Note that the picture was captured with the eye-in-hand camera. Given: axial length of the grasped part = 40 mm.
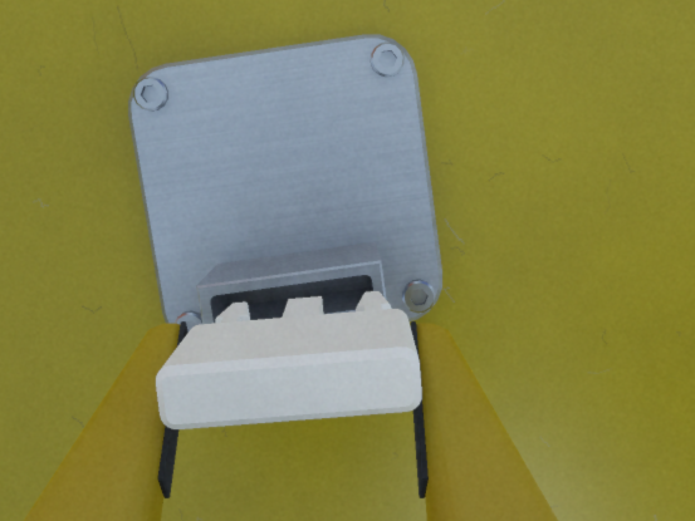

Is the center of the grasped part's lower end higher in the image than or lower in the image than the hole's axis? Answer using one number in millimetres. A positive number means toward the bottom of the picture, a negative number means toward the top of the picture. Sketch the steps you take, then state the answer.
Leading end at (306, 311), hole at (292, 301)
Gap along the axis ≈ 7.1 mm
Pushed straight in, it lands at (308, 303)
Its miss has a component of 1.4 px toward the bottom of the picture
Scale that way ≈ 5.72 px/mm
Offset = 1.4 / 5.72 = 0.2 mm
Final answer: 0.2
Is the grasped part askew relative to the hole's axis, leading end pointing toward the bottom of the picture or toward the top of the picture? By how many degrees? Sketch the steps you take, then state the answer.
Leading end at (306, 311)
30 mm back along its center line: (293, 365)
If it were straight, that would be at (297, 360)
The difference has a component of 5.0 px toward the bottom of the picture
At about 7.57 px/mm, that's 5.0 / 7.57 = 0.7 mm
Its rear end leans asin(0.7 / 30) = 1° that way, so its leading end points toward the top of the picture
Final answer: 1° up
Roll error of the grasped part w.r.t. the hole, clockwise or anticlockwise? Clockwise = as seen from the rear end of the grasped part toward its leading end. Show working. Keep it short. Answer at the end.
Across its leading end, its midline runs from (232, 317) to (381, 305)
Matched to the hole, that would run from (233, 321) to (380, 301)
So it's rolled about 3° clockwise
Final answer: clockwise
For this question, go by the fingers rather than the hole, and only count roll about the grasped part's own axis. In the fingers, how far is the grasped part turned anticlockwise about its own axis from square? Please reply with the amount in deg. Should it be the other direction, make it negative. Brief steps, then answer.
Across its leading end, its midline runs from (232, 317) to (381, 305)
Square in the fingers, that would run from (232, 311) to (381, 312)
So it's rolled about 5° anticlockwise
Final answer: 5
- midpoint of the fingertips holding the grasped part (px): (298, 332)
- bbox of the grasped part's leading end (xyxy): [231, 290, 382, 332]
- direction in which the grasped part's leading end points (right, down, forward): [0.02, -0.15, 0.99]
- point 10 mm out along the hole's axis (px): (288, 313)
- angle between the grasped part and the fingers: 40°
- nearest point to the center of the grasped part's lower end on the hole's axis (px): (289, 310)
